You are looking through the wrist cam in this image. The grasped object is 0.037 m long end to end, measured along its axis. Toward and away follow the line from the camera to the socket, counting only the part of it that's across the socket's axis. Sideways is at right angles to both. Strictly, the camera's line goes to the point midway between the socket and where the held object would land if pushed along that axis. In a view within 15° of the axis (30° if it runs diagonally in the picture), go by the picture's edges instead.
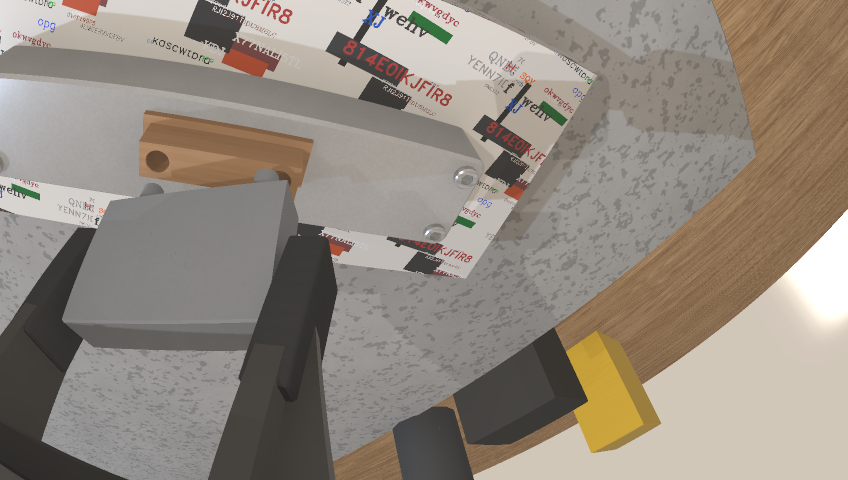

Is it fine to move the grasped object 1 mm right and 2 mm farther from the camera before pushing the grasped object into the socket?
No. That move goes the wrong way. Tilt the grasped object's back end 2° right and 9° closer to the camera, pivoting on its leading end. Twist it 23° clockwise, as seen from its back end. Shift the grasped object 1 mm right and 2 mm closer to the camera. Then guide it straight in.
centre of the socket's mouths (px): (217, 171)
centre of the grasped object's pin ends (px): (207, 182)
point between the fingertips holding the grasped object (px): (190, 257)
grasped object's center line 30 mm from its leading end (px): (171, 301)
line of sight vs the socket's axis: 36°
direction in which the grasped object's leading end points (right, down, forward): [-0.11, -0.77, 0.62]
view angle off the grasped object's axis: 46°
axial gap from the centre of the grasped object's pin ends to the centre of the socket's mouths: 2 mm
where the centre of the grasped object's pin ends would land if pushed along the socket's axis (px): (209, 177)
